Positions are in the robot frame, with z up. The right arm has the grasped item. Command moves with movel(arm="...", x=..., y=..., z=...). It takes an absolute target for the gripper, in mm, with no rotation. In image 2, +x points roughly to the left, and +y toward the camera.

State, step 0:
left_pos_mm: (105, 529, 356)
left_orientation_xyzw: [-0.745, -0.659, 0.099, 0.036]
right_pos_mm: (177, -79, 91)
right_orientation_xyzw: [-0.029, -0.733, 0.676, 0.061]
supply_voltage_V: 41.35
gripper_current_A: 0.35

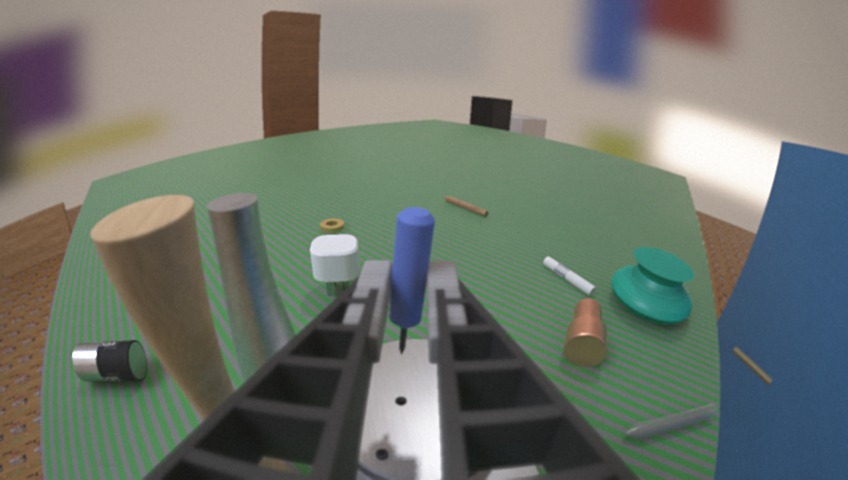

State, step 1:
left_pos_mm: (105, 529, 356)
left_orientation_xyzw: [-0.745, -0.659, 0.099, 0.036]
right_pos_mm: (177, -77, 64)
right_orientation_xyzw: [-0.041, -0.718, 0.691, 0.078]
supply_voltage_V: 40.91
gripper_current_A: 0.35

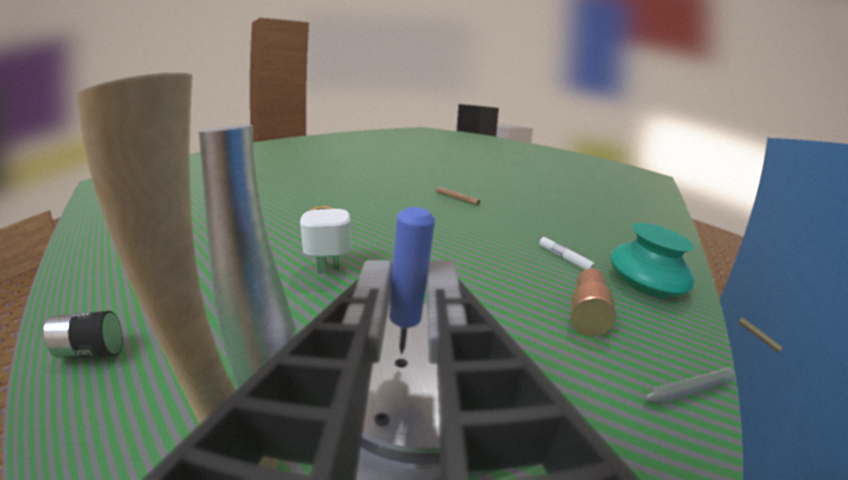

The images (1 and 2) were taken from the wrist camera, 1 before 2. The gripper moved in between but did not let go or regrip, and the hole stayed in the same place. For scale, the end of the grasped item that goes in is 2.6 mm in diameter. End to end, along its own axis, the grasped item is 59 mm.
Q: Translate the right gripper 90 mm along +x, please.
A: movel(arm="right", x=267, y=-77, z=64)

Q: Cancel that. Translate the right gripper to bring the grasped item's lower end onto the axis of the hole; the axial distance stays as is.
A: movel(arm="right", x=177, y=-78, z=64)
